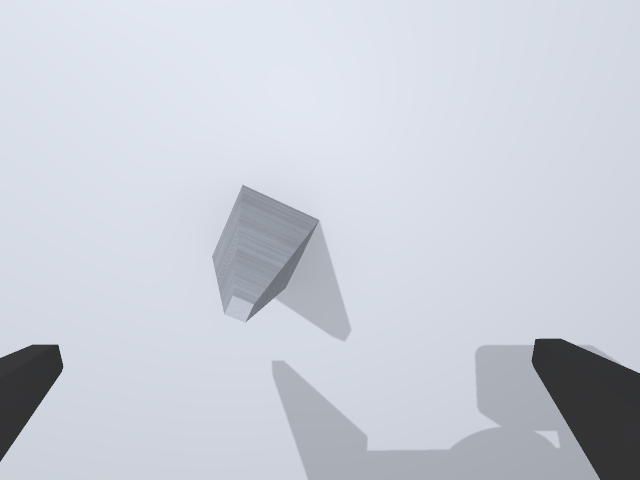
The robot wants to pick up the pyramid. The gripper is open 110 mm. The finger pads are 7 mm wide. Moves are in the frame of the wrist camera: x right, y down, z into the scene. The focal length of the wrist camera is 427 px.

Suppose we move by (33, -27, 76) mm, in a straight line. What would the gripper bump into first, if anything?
The pyramid

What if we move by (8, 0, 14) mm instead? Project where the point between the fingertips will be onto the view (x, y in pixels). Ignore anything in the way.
(329, 337)

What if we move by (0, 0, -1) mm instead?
(297, 354)

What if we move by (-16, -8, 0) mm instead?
(229, 320)

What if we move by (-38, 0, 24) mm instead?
(169, 331)

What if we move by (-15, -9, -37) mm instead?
(180, 356)

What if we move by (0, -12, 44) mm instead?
(304, 282)

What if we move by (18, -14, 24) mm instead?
(365, 281)
